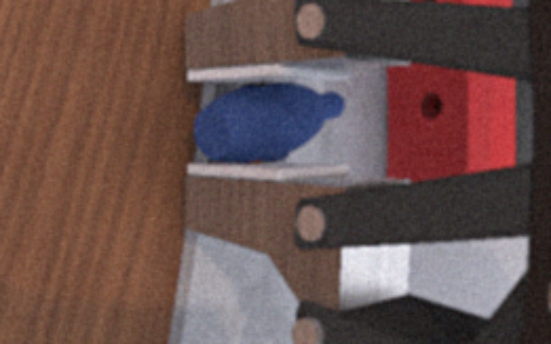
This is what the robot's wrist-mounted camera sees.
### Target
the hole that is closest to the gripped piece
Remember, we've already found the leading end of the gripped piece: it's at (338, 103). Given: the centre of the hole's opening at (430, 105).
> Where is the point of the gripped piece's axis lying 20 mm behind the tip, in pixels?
(264, 121)
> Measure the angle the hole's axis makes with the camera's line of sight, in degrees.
25
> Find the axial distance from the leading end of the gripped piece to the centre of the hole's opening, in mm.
38
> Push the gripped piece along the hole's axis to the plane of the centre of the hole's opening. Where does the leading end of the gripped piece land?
(425, 106)
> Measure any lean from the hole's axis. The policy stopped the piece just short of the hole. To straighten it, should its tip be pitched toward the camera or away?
Its tip should be pitched away from the camera.
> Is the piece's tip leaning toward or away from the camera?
It's leaning toward the camera.
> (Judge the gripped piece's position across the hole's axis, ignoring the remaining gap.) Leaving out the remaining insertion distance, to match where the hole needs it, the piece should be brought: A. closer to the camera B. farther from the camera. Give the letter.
A
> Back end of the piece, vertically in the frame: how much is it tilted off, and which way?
10°, down
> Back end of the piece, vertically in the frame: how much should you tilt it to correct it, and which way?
10°, up
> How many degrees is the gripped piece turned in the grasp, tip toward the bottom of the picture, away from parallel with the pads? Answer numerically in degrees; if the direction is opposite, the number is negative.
-9
